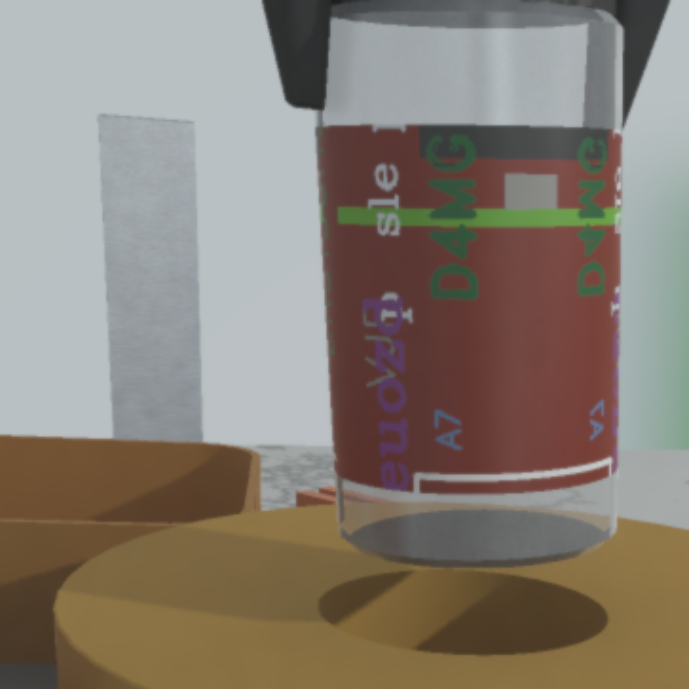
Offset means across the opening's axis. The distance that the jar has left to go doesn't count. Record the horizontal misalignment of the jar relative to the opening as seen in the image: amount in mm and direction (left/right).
2 mm right
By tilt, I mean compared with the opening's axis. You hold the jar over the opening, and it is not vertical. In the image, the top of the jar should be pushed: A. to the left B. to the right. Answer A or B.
B
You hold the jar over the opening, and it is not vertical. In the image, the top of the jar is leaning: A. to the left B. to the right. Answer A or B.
A
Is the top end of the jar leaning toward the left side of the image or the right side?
Left side
